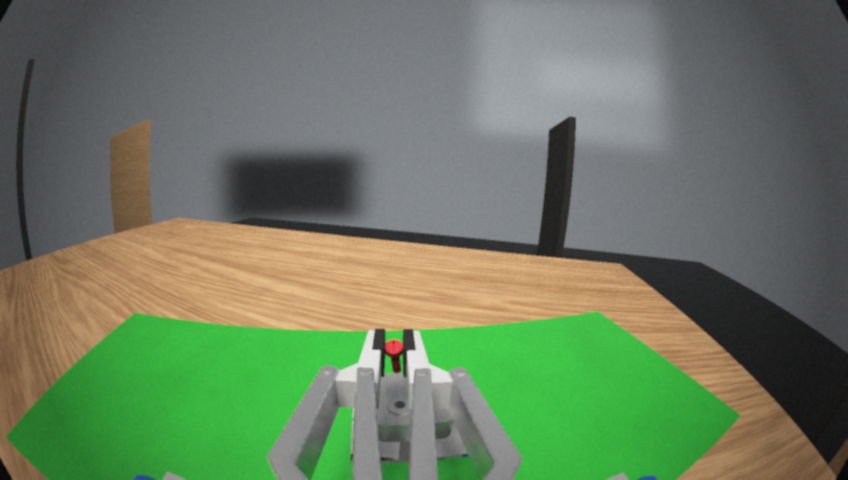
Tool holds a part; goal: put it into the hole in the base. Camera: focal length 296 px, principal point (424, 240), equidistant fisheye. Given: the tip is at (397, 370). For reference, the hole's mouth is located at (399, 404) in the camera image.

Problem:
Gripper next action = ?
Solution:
Swing the part's tail end 4.9° to the right and 17.4° further from the camera, pivoting on its tip. Move the part 0.002 m to the right and 0.006 m nearer to the camera. Then push it straight in.
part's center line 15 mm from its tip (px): (394, 354)
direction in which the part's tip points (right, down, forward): [0.01, 0.86, 0.52]
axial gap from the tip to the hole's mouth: 0.022 m
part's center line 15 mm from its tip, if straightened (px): (397, 348)
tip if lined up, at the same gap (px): (400, 377)
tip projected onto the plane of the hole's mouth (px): (396, 397)
